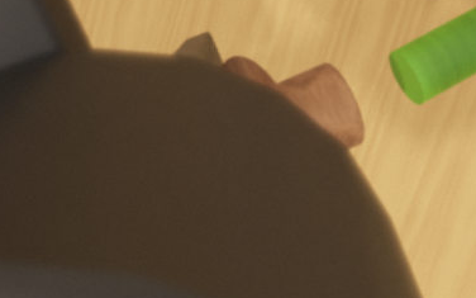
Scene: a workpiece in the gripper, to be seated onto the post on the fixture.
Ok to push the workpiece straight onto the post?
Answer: No. Swing the workpiece's tail end 4 degrees down in the image, pivoting on its leading end. Shift the workpiece 0.0014 m down in the image and 0.0005 m toward the camera. Then push it straight on.
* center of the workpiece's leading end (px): [343, 102]
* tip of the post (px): [405, 78]
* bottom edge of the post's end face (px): [421, 104]
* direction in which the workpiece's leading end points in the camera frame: [0.90, -0.35, 0.25]
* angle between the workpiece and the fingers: 71 degrees
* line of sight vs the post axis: 70 degrees
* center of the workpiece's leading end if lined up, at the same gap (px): [348, 109]
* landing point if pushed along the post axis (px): [401, 71]
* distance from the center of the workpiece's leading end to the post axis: 0.0015 m
